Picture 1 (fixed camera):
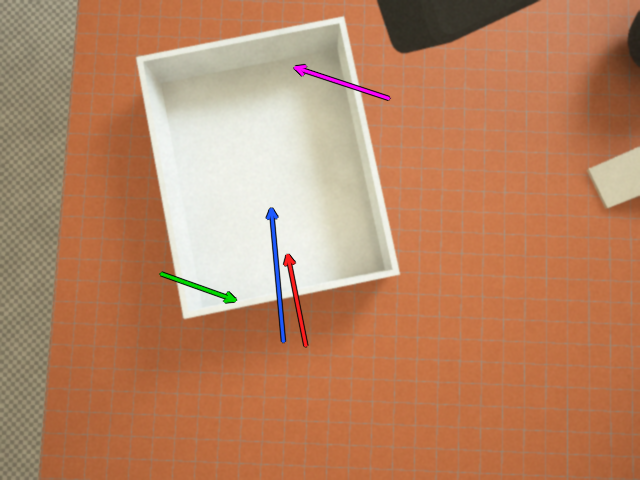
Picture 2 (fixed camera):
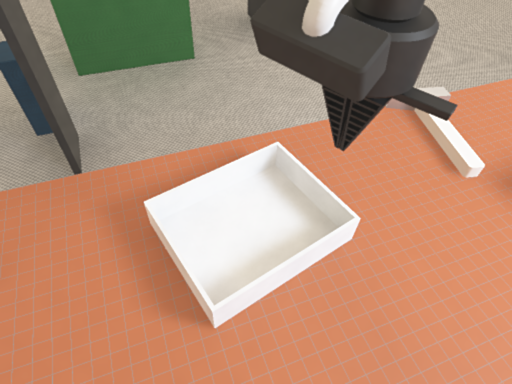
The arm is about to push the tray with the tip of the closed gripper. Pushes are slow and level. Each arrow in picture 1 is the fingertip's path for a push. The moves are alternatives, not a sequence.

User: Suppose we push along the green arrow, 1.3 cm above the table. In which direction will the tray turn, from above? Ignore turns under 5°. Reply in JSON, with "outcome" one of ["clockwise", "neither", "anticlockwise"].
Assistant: {"outcome": "anticlockwise"}

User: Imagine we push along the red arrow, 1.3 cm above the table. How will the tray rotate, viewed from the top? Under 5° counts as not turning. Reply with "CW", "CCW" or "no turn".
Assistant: no turn

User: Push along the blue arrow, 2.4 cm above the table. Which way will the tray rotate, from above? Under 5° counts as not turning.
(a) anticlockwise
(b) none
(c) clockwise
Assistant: b
